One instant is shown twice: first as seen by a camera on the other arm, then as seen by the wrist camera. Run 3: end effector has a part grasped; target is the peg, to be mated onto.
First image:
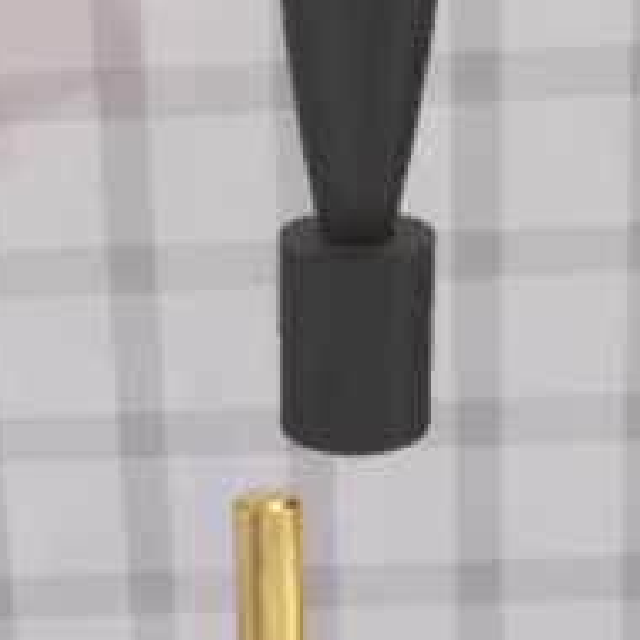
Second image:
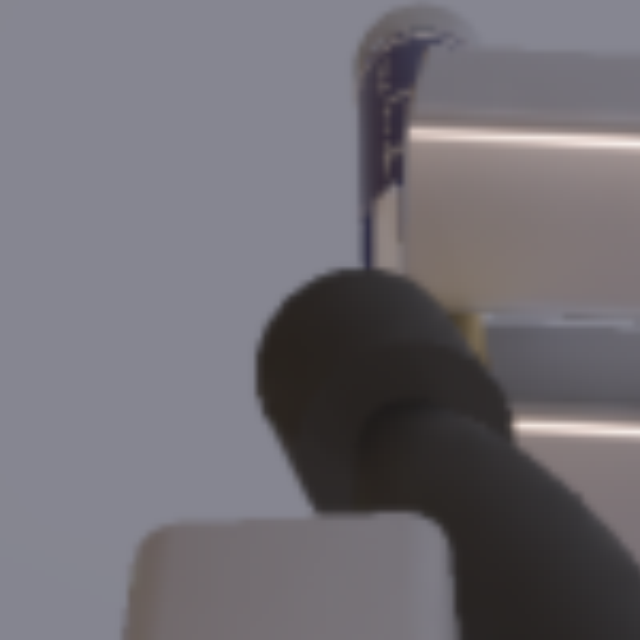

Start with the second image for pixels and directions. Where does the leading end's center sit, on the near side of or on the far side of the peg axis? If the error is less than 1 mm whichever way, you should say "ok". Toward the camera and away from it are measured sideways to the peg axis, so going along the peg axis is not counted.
Near side
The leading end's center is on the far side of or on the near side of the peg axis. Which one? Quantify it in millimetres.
8 mm to the near side
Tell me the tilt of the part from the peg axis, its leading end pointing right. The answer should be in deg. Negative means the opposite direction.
-9
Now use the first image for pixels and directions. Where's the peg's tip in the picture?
(266, 495)
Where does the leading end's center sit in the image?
(354, 426)
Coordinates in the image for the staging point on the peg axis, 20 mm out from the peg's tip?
(259, 240)
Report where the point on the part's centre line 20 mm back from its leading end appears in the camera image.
(357, 184)
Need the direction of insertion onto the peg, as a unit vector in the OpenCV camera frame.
[0.04, 0.94, 0.34]
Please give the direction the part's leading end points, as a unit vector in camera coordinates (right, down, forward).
[0.03, 0.87, 0.49]
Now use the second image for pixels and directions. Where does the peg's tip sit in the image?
(456, 473)
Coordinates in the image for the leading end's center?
(357, 366)
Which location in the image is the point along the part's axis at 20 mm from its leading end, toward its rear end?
(420, 470)
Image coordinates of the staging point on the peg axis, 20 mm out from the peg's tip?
(465, 586)
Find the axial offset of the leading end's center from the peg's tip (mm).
4
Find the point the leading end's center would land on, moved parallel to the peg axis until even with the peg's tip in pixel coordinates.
(356, 348)
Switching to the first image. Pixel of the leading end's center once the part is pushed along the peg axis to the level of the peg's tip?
(355, 471)
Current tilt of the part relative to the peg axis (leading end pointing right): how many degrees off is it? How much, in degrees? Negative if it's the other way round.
-1
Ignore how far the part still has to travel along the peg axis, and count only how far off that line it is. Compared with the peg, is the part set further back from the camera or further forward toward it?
Further back
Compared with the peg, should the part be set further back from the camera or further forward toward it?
Further forward
